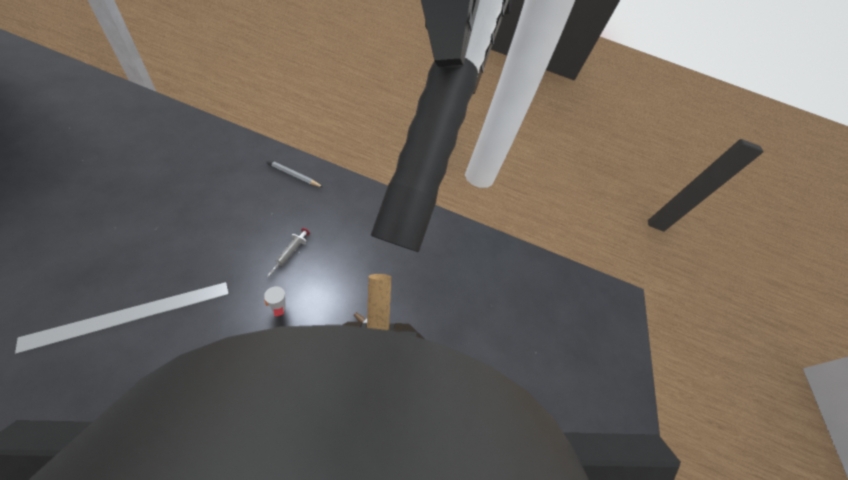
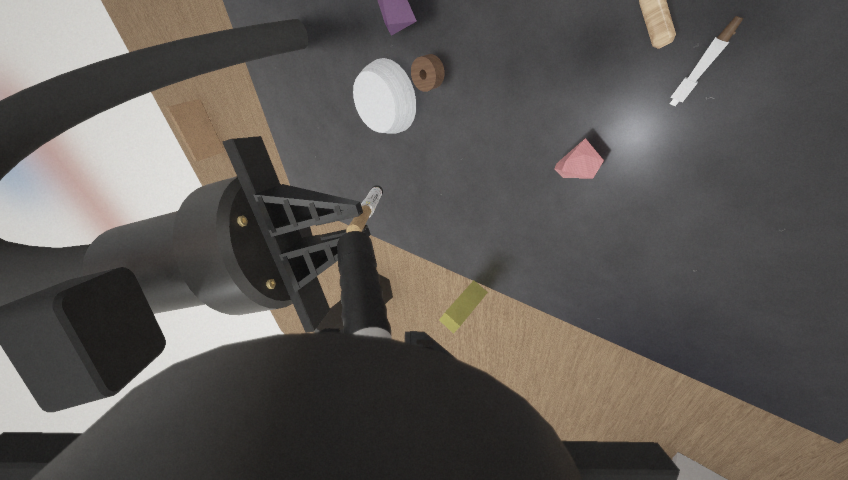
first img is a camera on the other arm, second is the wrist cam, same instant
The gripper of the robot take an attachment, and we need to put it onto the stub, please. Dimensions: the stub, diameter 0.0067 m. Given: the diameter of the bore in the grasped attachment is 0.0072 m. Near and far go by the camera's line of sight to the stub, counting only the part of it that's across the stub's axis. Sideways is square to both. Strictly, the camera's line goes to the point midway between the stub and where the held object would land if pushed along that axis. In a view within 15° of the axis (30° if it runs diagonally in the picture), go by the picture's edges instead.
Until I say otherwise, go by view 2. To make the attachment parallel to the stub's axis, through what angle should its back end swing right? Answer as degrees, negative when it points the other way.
-18
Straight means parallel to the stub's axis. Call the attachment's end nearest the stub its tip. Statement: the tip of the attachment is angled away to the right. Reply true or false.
false
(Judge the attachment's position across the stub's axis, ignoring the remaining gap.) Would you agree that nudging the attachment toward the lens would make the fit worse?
No
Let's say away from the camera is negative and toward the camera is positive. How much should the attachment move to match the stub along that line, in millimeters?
+2.0 mm
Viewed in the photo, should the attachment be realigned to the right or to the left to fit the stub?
Left
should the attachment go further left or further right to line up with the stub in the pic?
further left
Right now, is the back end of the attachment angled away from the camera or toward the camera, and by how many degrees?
Away from the camera, 6 degrees
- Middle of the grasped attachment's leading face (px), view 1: x=394, y=244
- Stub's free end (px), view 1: x=379, y=276
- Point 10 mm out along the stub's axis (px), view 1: x=381, y=243
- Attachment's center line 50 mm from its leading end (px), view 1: x=449, y=86
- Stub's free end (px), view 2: x=353, y=231
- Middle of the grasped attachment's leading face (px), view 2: x=354, y=245
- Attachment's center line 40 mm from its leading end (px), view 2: x=363, y=308
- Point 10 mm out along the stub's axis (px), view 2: x=349, y=238
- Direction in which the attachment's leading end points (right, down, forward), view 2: [-0.25, -0.51, 0.82]
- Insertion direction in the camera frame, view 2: [-0.04, -0.31, 0.95]
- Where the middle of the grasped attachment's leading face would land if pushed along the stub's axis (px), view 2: x=358, y=238
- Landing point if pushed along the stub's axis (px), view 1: x=393, y=276
